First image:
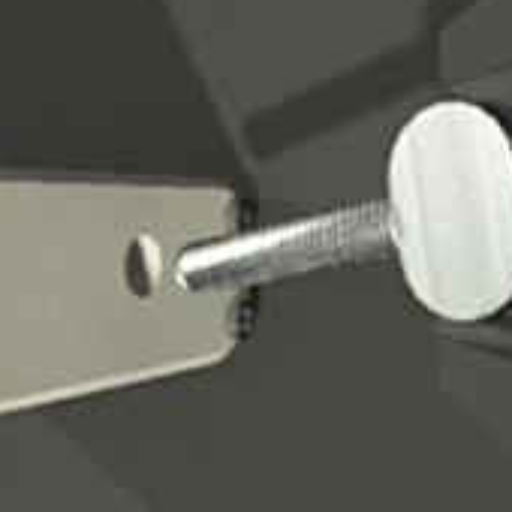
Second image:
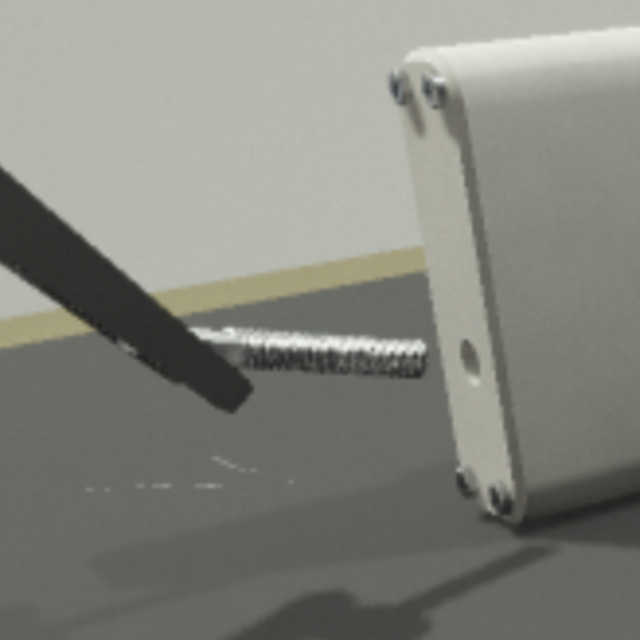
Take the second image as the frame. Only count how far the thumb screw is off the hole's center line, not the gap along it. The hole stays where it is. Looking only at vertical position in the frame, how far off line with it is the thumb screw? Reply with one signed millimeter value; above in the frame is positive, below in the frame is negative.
+2 mm
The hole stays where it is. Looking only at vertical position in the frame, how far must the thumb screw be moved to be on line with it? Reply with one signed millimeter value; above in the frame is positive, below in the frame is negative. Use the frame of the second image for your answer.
-2 mm
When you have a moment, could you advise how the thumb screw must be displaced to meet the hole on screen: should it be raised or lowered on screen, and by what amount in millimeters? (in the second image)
Lowered, 2 mm
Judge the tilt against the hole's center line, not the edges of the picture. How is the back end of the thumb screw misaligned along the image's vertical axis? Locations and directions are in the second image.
Tilted up
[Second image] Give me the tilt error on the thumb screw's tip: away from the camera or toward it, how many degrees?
Away from the camera, 14°
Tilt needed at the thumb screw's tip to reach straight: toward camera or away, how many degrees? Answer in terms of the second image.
Toward, 14°
